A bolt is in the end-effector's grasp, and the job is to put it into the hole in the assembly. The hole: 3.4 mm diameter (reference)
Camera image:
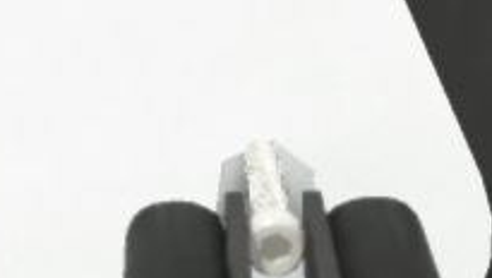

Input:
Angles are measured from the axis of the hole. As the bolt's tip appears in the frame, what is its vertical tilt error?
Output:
Tip tilted up
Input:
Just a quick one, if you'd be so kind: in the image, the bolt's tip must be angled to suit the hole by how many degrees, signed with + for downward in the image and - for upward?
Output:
+20.4°
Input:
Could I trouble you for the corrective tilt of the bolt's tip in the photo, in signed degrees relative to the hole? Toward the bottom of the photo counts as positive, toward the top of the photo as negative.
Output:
+20.4°
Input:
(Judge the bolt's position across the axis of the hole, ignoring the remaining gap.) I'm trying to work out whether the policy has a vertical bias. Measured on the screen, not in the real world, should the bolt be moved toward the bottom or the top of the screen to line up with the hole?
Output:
Bottom
